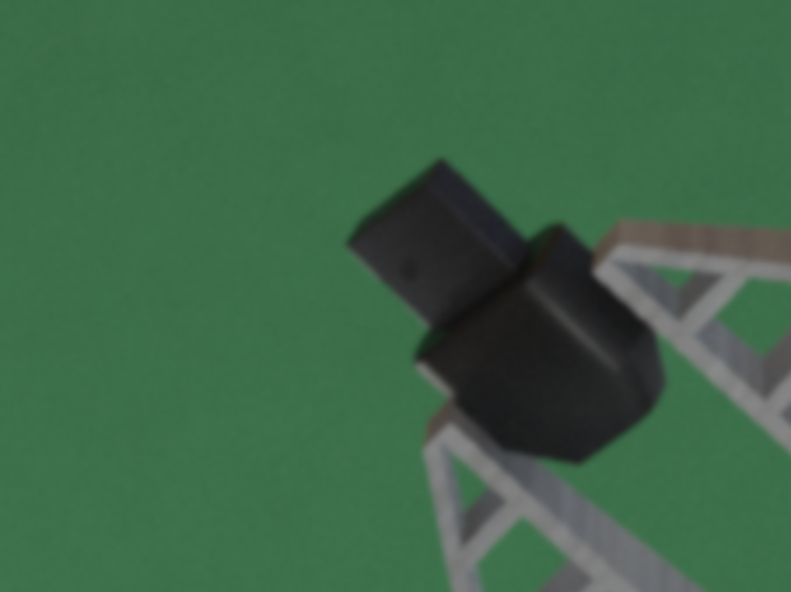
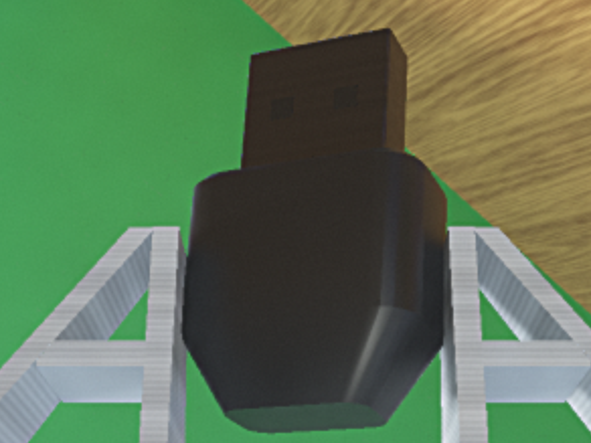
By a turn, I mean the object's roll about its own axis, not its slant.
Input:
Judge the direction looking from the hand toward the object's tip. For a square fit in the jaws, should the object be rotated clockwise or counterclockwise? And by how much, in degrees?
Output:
clockwise, 23.1 deg
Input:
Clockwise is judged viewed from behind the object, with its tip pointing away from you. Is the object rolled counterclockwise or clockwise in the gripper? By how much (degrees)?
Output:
counterclockwise, 23.1 deg
